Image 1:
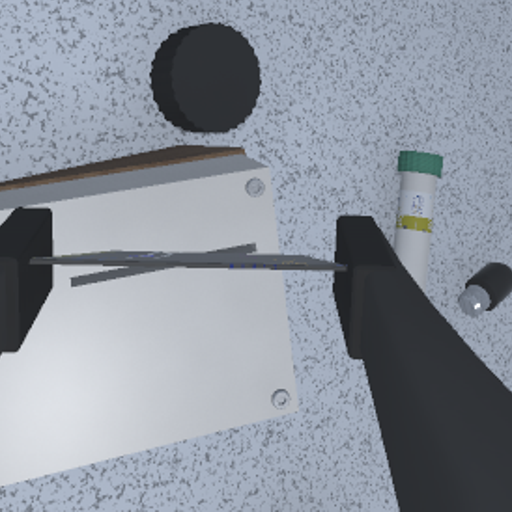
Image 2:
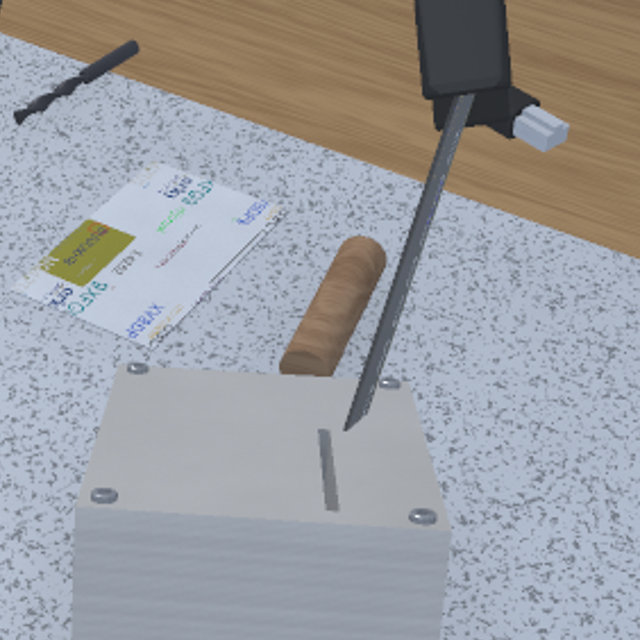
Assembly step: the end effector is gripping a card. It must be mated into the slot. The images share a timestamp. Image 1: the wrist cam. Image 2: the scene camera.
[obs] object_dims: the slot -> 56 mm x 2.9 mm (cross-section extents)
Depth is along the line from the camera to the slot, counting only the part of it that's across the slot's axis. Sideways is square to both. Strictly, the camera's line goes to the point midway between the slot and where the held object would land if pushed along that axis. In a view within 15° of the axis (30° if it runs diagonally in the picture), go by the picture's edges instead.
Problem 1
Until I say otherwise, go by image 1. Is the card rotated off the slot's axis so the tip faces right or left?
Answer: right
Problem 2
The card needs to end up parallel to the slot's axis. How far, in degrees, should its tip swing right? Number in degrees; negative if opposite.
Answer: -3.9
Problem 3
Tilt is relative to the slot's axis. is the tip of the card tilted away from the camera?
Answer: yes
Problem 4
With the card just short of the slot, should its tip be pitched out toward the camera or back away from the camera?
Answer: Out toward the camera
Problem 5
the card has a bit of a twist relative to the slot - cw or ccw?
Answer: cw
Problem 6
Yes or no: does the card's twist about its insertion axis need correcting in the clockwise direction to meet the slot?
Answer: No
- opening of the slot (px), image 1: [166, 264]
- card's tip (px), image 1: [207, 254]
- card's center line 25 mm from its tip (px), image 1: [203, 256]
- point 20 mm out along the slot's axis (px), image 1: [175, 282]
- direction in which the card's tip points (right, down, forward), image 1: [-0.04, 0.23, 0.97]
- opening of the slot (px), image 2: [327, 467]
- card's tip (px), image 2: [355, 421]
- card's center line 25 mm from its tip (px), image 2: [393, 311]
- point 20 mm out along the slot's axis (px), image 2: [335, 382]
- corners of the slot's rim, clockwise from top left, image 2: [317, 429], [329, 429], [339, 511], [325, 510]
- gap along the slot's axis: 14.5 mm
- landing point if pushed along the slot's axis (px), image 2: [350, 484]
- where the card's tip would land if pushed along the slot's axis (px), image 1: [199, 243]
